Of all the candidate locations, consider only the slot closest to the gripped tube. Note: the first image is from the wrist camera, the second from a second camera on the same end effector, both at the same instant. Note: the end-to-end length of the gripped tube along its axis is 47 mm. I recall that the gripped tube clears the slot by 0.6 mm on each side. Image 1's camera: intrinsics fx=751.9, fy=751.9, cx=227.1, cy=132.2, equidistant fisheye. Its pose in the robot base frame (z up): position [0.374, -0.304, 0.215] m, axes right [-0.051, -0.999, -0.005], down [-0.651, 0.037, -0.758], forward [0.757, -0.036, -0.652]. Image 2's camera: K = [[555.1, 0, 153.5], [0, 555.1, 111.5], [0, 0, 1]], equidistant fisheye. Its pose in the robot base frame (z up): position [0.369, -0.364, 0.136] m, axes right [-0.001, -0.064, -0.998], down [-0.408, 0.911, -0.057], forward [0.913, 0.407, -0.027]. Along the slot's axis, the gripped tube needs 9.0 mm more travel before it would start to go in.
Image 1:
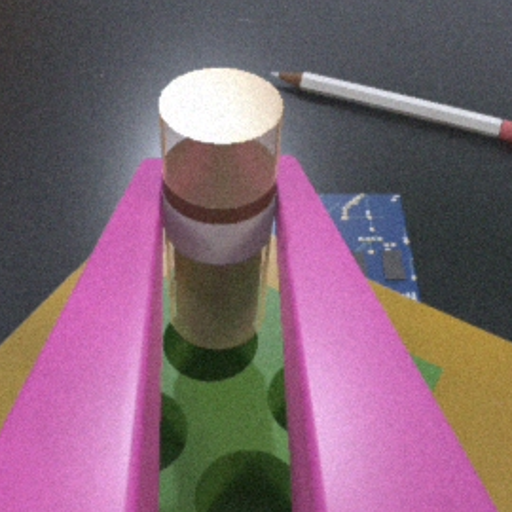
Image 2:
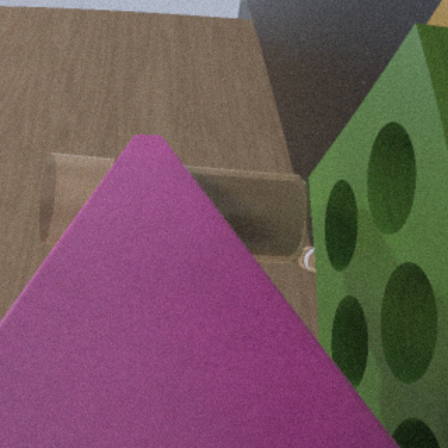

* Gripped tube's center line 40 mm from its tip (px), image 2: (86, 202)
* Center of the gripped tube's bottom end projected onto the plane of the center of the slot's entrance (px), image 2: (341, 220)
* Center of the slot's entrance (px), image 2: (340, 225)
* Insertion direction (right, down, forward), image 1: [0.00, 0.76, 0.65]
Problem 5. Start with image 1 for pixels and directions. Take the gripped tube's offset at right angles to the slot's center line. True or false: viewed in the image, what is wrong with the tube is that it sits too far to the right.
True
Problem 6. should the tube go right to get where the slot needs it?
no
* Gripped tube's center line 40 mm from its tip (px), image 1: (220, 143)
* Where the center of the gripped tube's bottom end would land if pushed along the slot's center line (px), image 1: (217, 340)
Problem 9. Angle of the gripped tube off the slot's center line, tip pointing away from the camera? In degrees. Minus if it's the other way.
-1
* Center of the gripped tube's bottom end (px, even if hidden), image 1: (216, 313)
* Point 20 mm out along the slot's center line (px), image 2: (240, 223)
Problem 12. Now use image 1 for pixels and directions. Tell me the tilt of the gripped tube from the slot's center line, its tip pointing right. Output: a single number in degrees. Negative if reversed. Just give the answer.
-2
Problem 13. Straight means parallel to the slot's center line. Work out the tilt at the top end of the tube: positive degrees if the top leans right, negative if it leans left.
+2°
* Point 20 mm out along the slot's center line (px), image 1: (207, 275)
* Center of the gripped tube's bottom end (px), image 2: (298, 219)
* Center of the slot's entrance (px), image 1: (210, 341)
